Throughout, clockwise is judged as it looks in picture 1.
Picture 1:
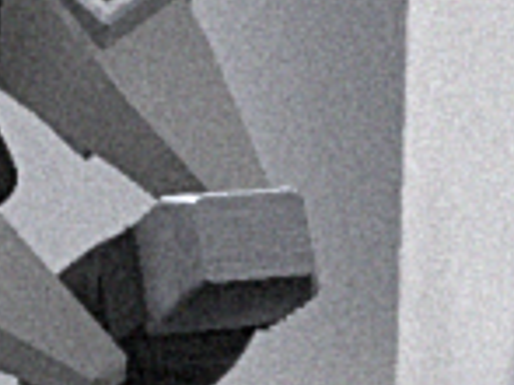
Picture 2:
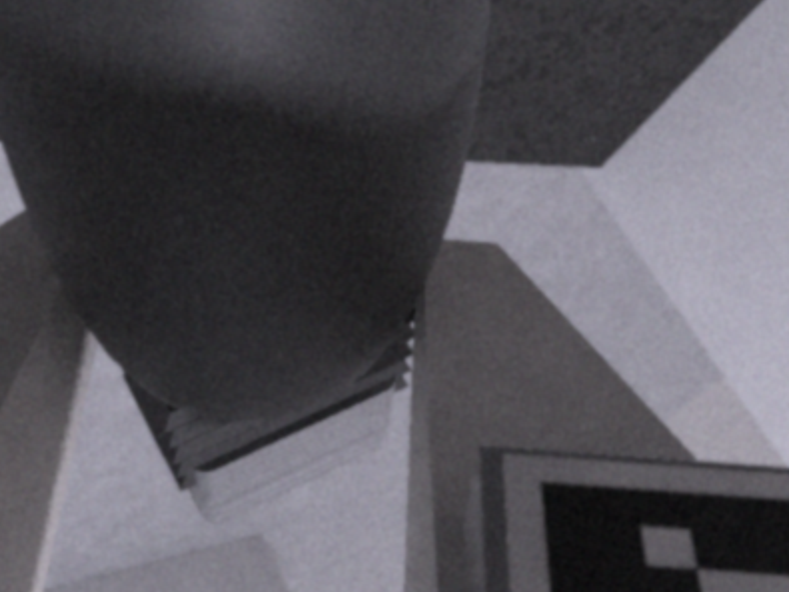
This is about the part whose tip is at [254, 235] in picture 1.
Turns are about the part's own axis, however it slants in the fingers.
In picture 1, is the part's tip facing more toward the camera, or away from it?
Toward

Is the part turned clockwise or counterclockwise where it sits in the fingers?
Clockwise

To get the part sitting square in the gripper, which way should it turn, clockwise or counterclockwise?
Counterclockwise

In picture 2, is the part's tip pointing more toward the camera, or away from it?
Away
